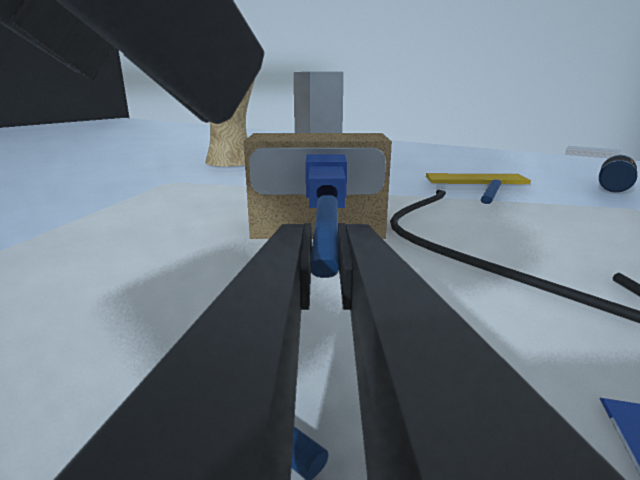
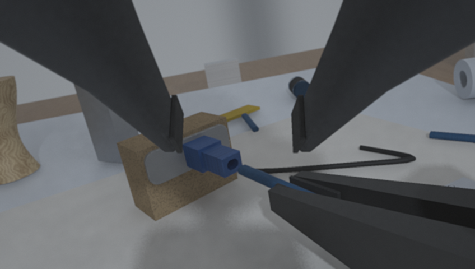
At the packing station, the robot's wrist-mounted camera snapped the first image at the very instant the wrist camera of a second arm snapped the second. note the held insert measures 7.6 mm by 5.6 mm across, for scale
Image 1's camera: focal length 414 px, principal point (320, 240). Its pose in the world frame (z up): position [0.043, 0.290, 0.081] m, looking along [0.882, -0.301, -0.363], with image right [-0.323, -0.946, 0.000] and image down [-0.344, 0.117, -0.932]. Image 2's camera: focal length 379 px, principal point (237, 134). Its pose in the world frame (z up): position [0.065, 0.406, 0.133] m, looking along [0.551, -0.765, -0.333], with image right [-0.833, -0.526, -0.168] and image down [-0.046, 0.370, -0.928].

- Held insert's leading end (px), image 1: (327, 202)
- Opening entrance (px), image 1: (327, 193)
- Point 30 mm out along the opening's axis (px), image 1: (328, 216)
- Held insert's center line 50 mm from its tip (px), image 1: (324, 256)
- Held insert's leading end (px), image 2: (242, 169)
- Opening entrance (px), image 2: (232, 164)
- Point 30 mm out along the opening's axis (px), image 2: (265, 176)
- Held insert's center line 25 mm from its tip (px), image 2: (270, 181)
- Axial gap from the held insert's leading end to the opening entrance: 9.2 mm
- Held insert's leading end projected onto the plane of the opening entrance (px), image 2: (233, 165)
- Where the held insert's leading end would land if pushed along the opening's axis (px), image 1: (327, 195)
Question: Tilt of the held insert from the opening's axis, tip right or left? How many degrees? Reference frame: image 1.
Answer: Right, 2°
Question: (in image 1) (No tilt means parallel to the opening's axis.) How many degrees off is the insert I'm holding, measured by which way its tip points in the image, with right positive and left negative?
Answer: 2°
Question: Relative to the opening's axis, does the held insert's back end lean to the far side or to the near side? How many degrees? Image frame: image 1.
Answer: Far side, 1°
